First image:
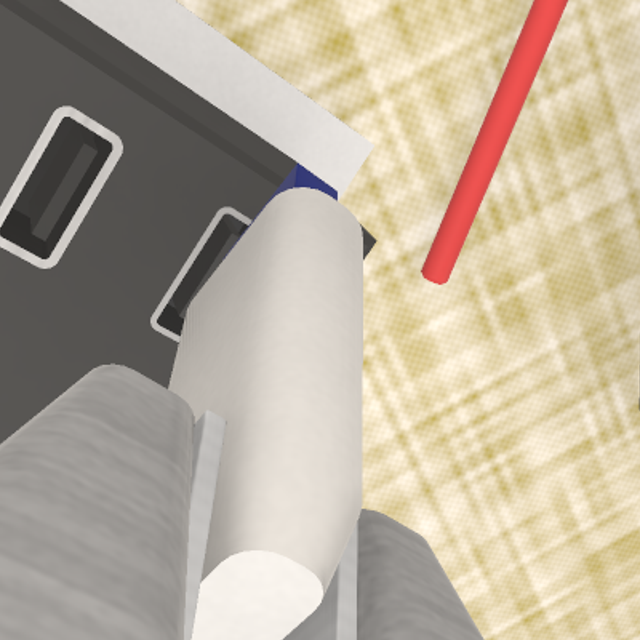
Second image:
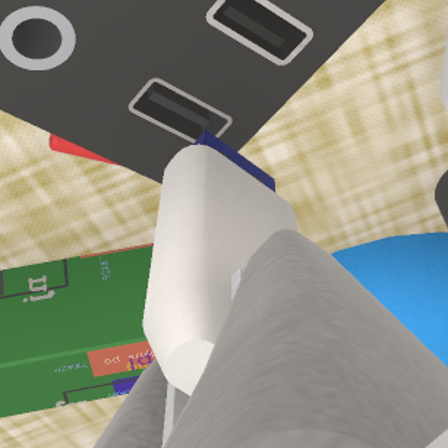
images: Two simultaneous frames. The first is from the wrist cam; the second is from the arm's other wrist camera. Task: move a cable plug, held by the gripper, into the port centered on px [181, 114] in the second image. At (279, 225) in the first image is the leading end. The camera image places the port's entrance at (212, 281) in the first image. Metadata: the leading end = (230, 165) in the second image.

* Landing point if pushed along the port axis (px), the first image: (268, 211)
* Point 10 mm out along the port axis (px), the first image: (230, 317)
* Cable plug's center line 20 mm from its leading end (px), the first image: (263, 348)
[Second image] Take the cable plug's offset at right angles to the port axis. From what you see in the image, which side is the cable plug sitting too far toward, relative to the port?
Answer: The right
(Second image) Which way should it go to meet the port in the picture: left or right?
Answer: Left
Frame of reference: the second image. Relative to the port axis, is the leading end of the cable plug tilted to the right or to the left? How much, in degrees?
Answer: Right, 7 degrees
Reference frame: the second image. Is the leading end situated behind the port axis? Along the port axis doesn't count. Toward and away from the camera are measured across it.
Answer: Yes
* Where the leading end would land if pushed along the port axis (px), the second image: (224, 143)
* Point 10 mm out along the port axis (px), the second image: (192, 163)
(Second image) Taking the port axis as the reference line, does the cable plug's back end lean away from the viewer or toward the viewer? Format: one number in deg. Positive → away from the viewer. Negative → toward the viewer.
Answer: -19
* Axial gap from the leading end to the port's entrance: 4.6 mm
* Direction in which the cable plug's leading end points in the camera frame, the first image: [0.00, -0.66, 0.75]
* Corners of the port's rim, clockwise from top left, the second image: (154, 80), (229, 120), (206, 145), (131, 107)
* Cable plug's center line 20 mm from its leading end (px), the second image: (230, 238)
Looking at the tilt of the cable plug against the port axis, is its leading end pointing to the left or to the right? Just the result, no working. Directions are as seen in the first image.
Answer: Right
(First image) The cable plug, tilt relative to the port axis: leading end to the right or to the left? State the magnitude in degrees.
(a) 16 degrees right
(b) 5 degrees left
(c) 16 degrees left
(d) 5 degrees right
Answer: a
